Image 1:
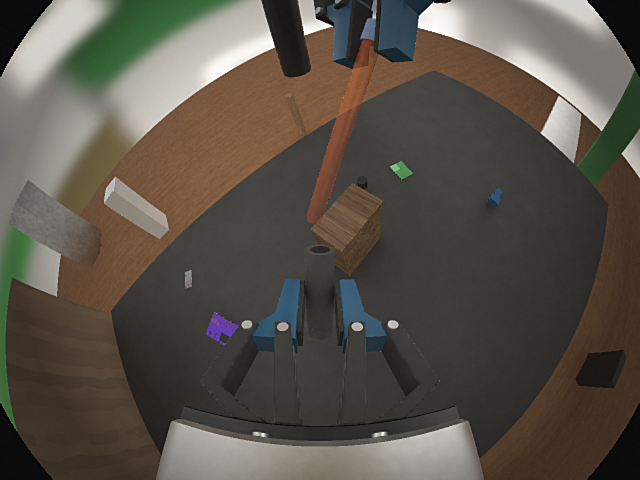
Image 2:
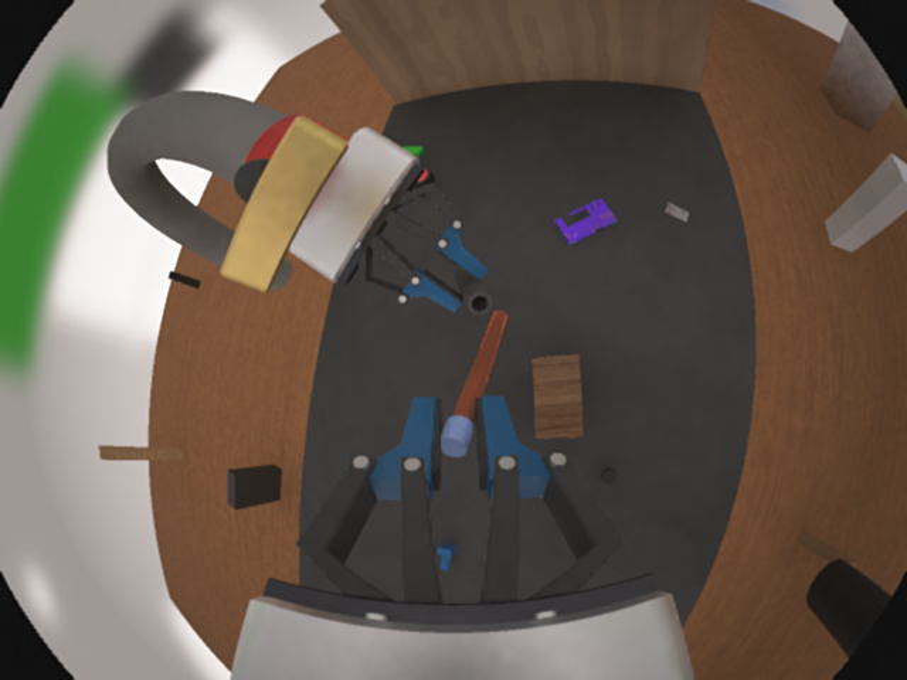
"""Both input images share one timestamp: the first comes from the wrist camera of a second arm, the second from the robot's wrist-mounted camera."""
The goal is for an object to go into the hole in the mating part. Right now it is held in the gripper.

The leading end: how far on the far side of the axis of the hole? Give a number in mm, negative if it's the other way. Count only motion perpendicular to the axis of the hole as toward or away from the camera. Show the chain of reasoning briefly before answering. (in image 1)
Image 1: leading end at (313, 220), hole at (320, 249)
Image 2: leading end at (500, 315), hole at (479, 303)
Let g be the gap along the axis, d the offset away from image 1's camera, and s the offset to the right in image 1
s ≈ -3.3 mm
In image 1 it looks 15.3 mm out along the axis: 0.94 g + 0.34 d + 0.01 s = 15.3
In image 2 it looks 12.1 mm out along the axis: 0.45 g + 0.82 d + 0.36 s = 12.1
Solving: g = 13.0 mm, d = 9.0 mm
Answer: 9.0

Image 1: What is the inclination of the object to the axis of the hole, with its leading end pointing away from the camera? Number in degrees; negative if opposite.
20
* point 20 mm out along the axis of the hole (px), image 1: (320, 210)
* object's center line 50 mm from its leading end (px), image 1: (343, 127)
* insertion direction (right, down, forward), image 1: [0.00, 0.95, 0.30]
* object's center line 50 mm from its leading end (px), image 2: (483, 362)
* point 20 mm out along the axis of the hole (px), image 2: (488, 317)
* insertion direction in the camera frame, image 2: [-0.15, -0.49, 0.86]
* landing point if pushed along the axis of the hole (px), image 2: (494, 307)
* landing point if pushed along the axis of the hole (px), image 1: (313, 243)

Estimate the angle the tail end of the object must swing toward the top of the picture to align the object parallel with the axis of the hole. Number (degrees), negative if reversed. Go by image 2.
1

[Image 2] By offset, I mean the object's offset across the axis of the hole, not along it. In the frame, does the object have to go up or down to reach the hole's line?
It has to go up in the frame.

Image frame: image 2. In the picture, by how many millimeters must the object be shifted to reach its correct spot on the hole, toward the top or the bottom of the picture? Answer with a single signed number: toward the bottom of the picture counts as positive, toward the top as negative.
-2.8 mm
